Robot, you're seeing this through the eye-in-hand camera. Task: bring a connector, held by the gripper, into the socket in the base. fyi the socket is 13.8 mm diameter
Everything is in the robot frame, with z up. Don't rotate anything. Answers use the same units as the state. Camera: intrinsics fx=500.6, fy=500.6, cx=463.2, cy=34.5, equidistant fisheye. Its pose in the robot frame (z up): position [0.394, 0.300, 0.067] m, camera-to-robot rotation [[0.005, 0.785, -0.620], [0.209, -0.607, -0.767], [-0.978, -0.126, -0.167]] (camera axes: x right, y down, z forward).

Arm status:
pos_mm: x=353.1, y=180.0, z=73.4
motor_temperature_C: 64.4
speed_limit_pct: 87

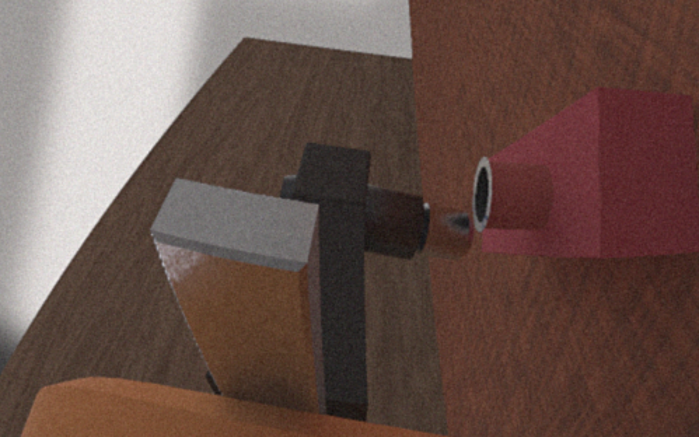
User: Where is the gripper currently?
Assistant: x=353.1, y=180.0, z=73.4
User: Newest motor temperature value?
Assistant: 64.4 C
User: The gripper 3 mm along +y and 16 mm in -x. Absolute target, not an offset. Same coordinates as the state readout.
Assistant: x=337.1, y=183.0, z=73.4
